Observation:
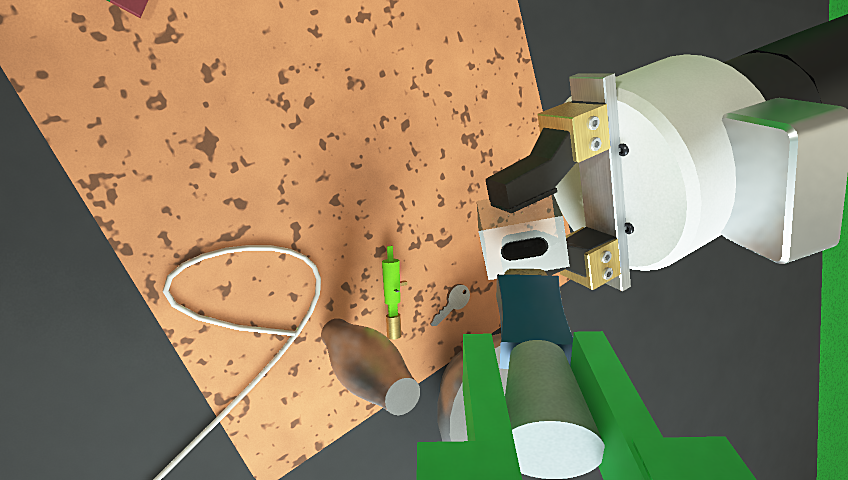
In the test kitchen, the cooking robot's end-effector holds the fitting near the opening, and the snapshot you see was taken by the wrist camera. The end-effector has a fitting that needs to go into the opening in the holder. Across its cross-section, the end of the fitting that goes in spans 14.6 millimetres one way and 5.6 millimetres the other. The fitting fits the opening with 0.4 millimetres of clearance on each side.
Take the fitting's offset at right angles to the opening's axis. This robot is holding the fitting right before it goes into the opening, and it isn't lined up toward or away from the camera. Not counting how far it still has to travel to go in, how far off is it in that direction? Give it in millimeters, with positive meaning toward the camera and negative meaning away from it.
-4.5 mm
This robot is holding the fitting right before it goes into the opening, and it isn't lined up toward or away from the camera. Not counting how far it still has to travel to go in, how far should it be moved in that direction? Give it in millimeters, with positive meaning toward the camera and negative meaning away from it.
+4.5 mm
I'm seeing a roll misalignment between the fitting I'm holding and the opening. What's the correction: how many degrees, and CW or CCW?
12° CCW
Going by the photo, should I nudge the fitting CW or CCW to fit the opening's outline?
Nudge it 12° CCW.
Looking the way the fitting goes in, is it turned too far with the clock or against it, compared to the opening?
With it
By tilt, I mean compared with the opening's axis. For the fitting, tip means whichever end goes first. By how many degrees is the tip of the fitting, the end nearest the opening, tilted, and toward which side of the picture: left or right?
2° to the right
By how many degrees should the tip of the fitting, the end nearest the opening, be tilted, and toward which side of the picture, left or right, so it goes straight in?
2° to the left
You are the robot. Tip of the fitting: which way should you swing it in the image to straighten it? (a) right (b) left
b
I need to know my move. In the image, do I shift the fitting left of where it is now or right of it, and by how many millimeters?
Right of it, 1.7 mm
